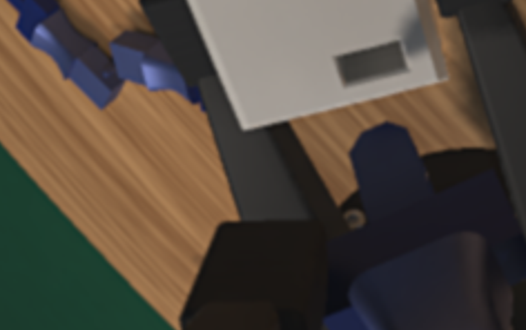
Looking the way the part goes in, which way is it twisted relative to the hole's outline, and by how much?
Counterclockwise, 7°
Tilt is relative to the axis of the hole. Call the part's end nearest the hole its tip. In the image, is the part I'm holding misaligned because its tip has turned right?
No
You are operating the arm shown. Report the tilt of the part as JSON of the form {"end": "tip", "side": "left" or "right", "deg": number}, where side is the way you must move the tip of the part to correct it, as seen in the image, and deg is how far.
{"end": "tip", "side": "right", "deg": 8}
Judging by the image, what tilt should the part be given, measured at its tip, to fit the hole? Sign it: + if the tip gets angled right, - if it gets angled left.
8°
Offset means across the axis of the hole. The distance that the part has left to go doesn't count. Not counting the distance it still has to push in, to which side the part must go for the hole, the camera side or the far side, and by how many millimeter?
To the camera side, 4.2 mm.
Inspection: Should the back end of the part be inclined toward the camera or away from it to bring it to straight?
The back end should be inclined 2° away from the camera.
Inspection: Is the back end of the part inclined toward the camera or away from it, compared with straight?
The back end is inclined 2° toward the camera.
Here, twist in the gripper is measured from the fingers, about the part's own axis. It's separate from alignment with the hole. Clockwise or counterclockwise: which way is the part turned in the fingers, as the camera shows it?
counterclockwise
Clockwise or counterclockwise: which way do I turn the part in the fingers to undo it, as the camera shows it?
clockwise
